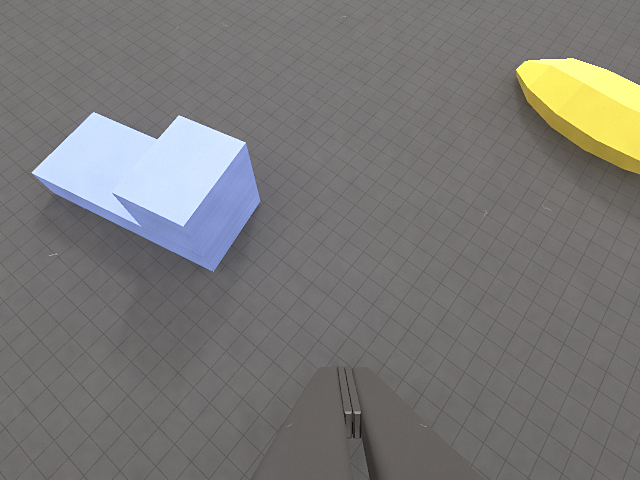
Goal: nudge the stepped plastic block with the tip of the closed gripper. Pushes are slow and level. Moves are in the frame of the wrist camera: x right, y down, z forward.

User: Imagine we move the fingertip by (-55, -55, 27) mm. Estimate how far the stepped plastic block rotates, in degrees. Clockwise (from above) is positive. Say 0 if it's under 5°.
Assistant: 0

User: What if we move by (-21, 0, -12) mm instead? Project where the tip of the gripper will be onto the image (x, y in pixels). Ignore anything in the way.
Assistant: (283, 387)

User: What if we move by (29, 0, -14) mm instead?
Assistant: (432, 390)
